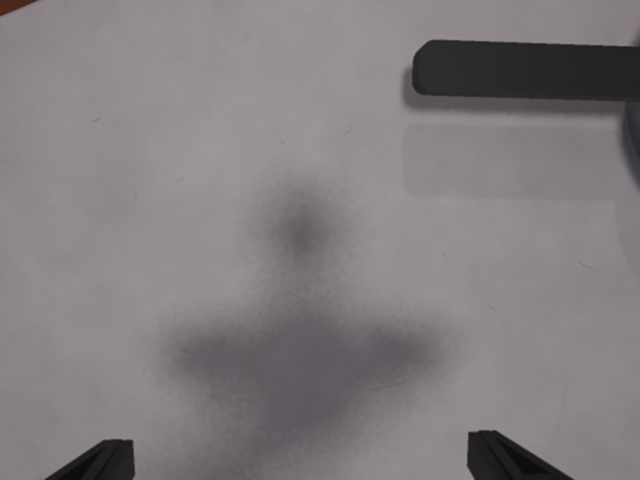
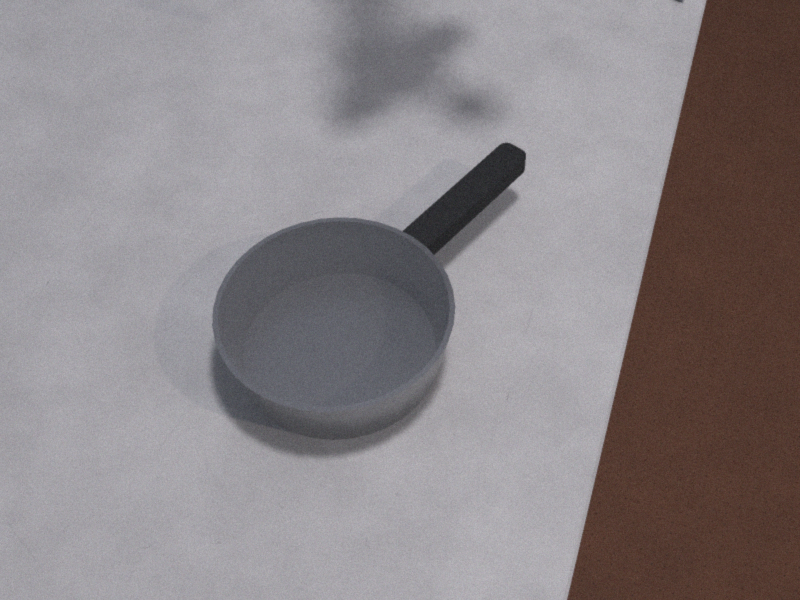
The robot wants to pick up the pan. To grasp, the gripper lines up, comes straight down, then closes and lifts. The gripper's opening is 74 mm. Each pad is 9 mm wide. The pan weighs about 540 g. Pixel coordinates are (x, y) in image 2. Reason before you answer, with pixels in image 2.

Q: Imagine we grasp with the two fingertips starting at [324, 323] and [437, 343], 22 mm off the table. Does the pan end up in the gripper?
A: Way in: a finger hits the pan at [448, 316].
Answer: No.
